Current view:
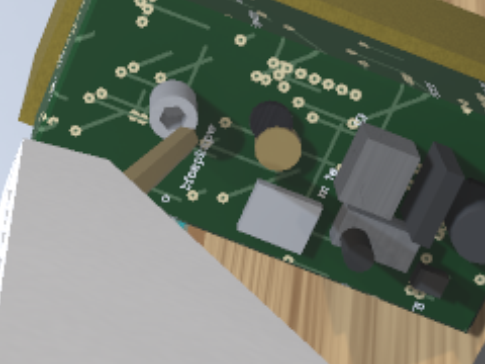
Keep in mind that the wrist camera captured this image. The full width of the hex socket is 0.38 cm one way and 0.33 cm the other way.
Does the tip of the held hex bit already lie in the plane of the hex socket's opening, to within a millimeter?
no

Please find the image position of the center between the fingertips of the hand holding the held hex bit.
(34, 233)

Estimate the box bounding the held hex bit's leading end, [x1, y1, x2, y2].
[173, 126, 198, 151]

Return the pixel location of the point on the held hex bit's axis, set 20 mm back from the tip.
(157, 164)

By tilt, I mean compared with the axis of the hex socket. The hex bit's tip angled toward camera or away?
away

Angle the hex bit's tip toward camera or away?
toward

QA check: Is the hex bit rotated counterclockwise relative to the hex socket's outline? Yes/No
No

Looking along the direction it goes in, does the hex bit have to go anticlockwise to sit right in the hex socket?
Yes

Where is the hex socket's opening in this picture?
(173, 118)

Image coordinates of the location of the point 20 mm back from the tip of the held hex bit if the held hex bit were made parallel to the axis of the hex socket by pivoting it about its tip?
(189, 219)

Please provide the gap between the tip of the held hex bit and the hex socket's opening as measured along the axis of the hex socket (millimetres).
6

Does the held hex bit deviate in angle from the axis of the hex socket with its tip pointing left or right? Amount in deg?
10° right

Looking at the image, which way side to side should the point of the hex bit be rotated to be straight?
Left

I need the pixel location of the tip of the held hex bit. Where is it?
(185, 138)

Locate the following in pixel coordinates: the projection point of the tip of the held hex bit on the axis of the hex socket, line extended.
(173, 137)

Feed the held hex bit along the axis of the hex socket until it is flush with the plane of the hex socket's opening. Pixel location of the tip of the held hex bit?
(185, 119)
